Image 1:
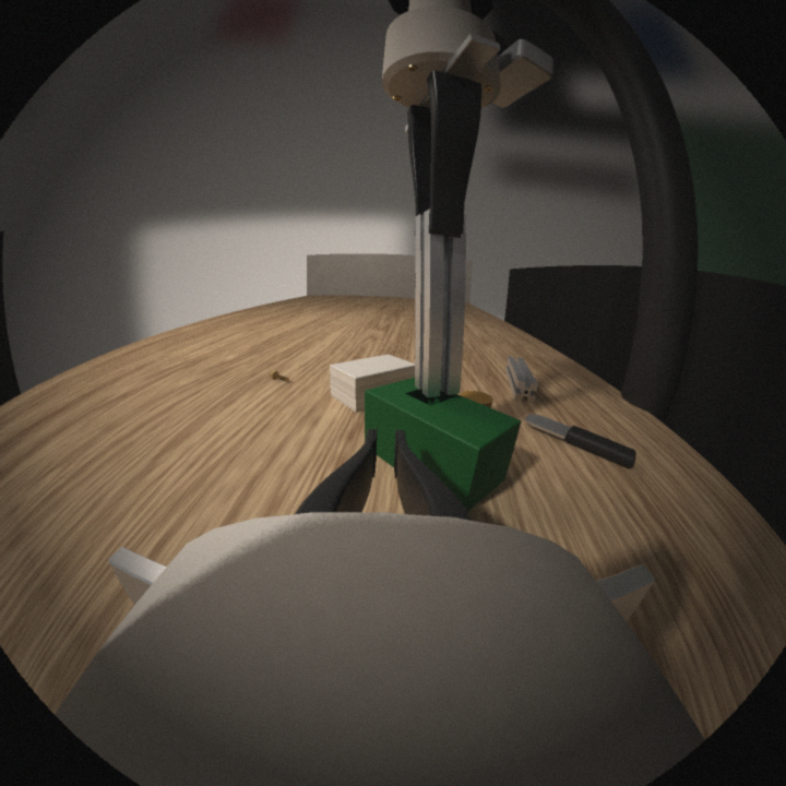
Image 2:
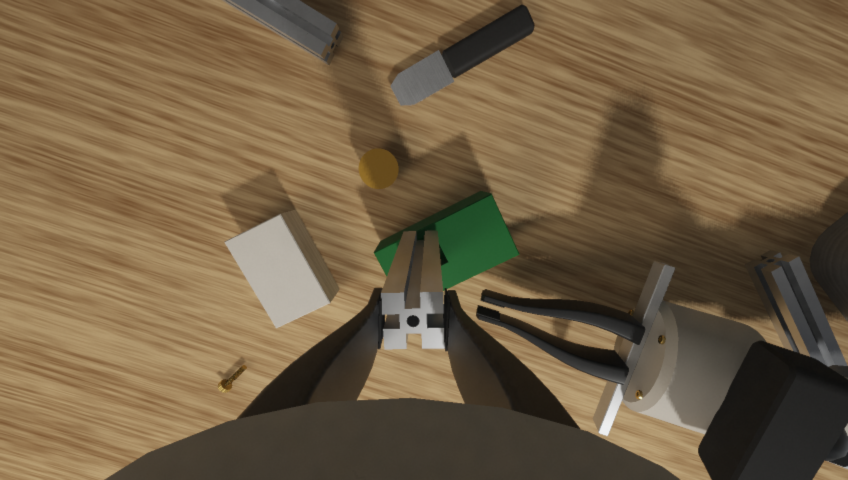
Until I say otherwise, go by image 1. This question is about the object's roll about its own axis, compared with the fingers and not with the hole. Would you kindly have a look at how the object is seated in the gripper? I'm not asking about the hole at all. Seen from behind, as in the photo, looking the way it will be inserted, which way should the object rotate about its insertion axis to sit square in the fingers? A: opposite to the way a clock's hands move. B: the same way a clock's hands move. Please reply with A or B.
B
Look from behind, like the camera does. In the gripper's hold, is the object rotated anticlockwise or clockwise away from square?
It's rotated anticlockwise by 4 degrees.
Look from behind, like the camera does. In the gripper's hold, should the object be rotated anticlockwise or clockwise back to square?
It should be rotated clockwise by 4 degrees.
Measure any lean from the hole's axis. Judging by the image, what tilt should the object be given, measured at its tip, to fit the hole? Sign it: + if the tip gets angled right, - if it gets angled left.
-3°
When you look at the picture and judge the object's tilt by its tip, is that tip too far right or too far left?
The tip is too far right.
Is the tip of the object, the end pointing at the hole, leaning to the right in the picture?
Yes
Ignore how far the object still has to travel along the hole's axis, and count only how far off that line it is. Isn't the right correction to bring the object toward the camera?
Yes
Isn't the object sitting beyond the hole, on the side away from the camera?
Yes
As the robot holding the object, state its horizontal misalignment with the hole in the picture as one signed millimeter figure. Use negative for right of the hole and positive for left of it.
-3.6 mm
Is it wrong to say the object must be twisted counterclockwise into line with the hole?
No
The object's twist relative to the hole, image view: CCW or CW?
CW
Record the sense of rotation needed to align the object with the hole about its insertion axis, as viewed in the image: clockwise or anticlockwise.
anticlockwise
